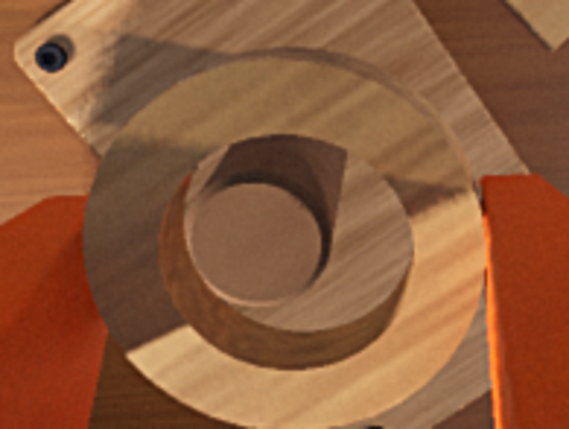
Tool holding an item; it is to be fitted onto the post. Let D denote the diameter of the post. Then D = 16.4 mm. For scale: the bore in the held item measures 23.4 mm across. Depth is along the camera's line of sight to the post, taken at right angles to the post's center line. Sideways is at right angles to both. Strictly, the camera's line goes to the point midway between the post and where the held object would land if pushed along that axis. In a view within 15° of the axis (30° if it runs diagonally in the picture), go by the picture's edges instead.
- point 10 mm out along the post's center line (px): (242, 280)
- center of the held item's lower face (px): (301, 226)
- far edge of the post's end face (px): (237, 299)
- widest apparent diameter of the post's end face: 131 px
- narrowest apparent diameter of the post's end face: 118 px
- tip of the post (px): (256, 244)
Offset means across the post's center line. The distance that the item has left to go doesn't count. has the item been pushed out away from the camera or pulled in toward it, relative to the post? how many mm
pulled in toward the camera, 6.7 mm
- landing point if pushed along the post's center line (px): (308, 201)
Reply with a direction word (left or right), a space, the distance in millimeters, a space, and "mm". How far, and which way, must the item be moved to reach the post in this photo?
left 3.9 mm
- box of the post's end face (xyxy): [190, 183, 321, 302]
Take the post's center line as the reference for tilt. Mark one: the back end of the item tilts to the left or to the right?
left
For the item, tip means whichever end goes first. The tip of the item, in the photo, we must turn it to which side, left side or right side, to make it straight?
left
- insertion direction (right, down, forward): [-0.12, -0.31, 0.94]
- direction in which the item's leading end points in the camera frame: [-0.08, -0.29, 0.95]
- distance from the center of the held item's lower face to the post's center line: 7.7 mm
